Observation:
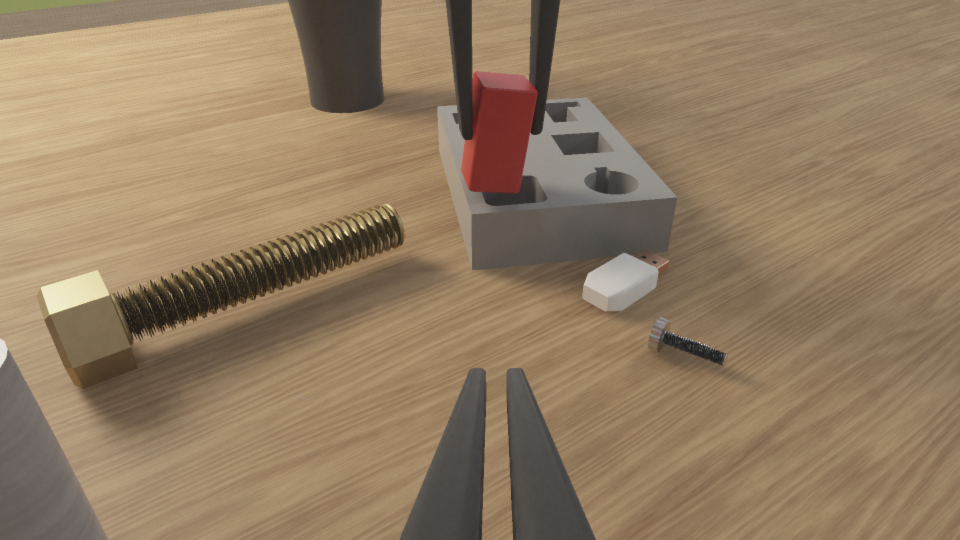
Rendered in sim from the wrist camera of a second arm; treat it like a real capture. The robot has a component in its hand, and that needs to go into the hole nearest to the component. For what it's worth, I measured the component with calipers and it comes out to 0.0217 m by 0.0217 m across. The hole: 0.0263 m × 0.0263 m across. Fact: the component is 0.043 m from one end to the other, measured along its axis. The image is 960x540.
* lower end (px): (489, 181)
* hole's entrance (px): (512, 189)
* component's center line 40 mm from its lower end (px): (504, 88)
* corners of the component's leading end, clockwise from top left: (461, 170), (507, 172), (518, 193), (469, 191)
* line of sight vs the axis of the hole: 63°
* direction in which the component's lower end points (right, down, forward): [-0.14, 0.84, 0.52]
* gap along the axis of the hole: 4.9 mm
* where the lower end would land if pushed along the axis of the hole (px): (489, 192)
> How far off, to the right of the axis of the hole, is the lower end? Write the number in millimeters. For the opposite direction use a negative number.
-9.6
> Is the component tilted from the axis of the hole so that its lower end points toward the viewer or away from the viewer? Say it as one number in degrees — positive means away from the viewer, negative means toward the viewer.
-2
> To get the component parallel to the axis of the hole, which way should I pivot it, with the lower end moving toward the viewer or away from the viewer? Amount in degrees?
away, 2°
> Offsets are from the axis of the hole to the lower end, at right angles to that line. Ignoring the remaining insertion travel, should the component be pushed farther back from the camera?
Yes.
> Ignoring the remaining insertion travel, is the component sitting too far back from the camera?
No.
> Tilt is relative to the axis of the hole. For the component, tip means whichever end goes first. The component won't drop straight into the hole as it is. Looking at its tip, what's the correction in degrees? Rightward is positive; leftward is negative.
+8°
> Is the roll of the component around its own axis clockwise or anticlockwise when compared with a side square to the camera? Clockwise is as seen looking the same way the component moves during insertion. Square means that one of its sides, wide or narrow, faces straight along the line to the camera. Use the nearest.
anticlockwise
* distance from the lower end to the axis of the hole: 9.9 mm
